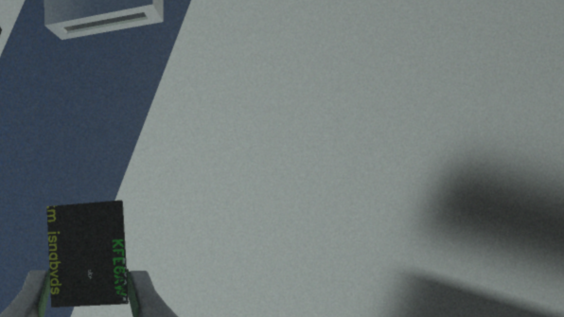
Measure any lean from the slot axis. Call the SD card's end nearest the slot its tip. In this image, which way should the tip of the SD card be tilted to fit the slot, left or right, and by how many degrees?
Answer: Right, 3 degrees

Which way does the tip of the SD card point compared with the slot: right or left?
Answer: Left

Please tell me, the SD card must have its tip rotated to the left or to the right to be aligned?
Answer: To the right.

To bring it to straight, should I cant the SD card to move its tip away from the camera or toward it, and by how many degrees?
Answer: Tip toward the camera, 9°

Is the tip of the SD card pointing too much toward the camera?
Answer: No

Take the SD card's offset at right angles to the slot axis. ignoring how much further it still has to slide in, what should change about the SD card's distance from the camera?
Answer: make it closer

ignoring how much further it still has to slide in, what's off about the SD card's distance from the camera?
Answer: it's too far

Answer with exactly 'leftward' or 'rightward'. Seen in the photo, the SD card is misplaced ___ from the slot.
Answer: leftward

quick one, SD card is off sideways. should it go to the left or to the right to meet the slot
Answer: to the right

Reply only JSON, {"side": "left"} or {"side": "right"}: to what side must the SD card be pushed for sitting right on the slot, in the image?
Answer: {"side": "right"}
